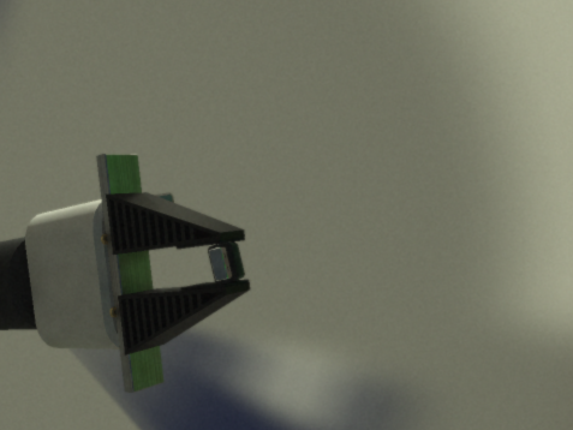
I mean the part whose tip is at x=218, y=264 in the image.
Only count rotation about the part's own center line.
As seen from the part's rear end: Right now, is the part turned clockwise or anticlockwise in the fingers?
Clockwise
